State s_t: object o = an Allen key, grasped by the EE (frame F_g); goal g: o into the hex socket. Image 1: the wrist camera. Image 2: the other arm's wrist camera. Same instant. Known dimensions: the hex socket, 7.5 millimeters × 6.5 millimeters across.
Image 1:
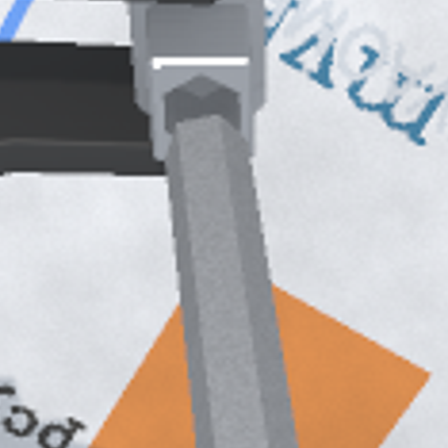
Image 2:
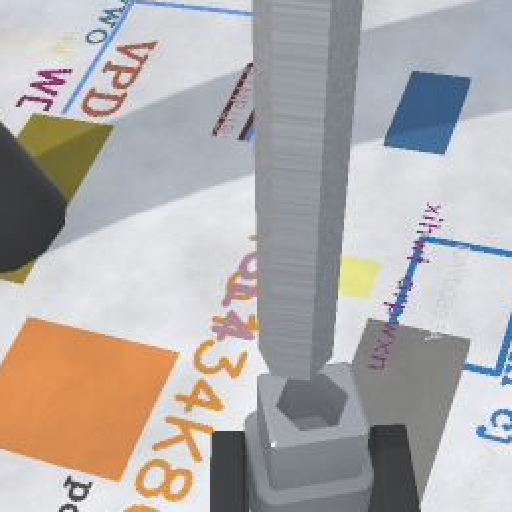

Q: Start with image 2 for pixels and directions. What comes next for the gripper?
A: Swing the Allen key's rear end 2.6° toward the viewer, pivoting on its tip. Roll it 18.9° anticlockwise, as seen from its rear end. Move the Allen key 2 mm to the right. Then guide it straight in.
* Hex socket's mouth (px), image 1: [202, 112]
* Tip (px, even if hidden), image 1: [205, 146]
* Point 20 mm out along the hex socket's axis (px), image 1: [210, 254]
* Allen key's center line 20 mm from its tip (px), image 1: [226, 298]
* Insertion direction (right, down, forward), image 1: [-0.10, -0.74, 0.67]
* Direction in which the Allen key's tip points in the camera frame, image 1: [-0.15, -0.73, 0.66]
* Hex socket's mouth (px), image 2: [312, 401]
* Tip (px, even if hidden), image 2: [295, 355]
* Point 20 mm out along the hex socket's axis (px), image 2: [323, 269]
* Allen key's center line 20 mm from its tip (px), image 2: [300, 190]
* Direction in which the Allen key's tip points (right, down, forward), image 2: [-0.05, 0.62, 0.78]
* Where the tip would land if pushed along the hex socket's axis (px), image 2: [292, 403]
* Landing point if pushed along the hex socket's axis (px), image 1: [203, 92]
